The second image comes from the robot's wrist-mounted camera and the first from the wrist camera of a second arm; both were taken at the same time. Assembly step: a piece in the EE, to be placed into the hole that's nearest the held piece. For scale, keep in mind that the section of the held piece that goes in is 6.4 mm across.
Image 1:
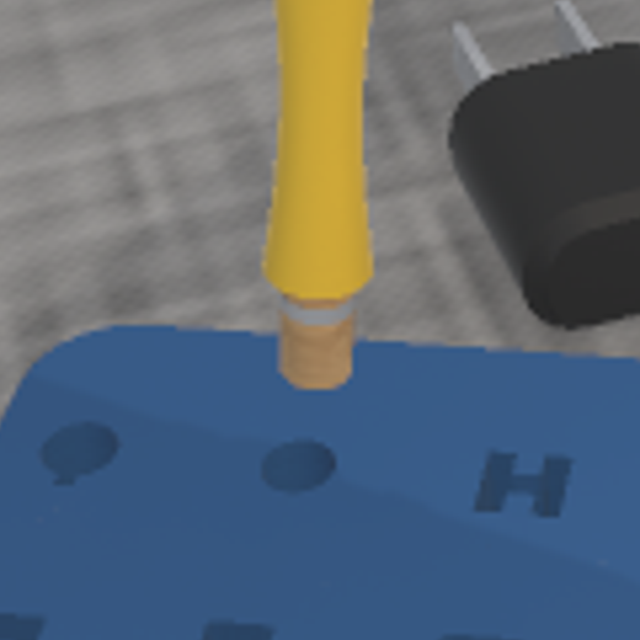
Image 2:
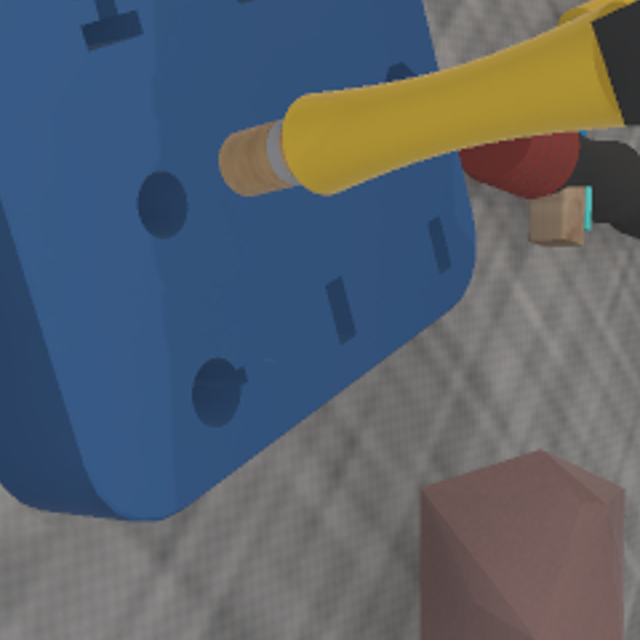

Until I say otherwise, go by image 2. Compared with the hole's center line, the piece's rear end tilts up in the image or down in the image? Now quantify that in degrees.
6° up
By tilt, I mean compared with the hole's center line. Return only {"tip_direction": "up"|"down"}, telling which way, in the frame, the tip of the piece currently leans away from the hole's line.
{"tip_direction": "down"}
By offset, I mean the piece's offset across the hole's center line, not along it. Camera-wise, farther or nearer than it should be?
Nearer
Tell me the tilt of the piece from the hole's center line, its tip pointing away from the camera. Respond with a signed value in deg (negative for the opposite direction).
+7
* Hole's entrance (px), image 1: [298, 466]
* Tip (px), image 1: [316, 369]
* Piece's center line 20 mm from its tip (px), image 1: [319, 175]
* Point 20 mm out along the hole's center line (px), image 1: [267, 296]
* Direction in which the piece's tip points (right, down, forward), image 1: [-0.07, 0.75, 0.65]
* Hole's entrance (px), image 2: [163, 204]
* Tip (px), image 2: [243, 164]
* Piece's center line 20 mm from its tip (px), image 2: [393, 125]
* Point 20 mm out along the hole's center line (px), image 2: [313, 191]
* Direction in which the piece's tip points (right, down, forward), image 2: [-0.72, 0.16, 0.67]
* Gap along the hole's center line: 12.2 mm
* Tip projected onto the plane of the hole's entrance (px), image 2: [155, 173]
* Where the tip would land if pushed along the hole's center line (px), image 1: [332, 469]
